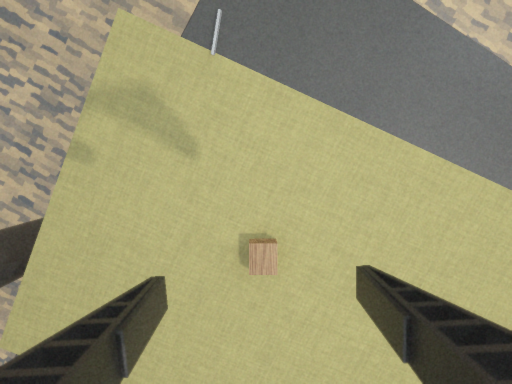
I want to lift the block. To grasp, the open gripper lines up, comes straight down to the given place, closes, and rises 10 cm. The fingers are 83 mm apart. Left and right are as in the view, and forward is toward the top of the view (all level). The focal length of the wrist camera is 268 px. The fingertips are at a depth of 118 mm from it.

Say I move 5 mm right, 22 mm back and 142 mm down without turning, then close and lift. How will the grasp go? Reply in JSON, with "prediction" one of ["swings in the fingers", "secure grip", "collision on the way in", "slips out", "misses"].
{"prediction": "secure grip"}

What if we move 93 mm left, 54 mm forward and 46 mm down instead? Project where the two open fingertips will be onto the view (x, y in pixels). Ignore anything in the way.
(30, 166) and (171, 158)

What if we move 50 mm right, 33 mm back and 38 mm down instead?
(274, 312) and (413, 304)

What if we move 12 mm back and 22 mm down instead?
(181, 292) and (338, 284)

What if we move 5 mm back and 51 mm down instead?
(193, 259) and (324, 252)

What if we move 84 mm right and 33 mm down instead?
(334, 263) and (482, 255)

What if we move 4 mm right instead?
(176, 292) and (365, 282)

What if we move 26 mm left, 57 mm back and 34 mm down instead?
(144, 354) and (285, 347)
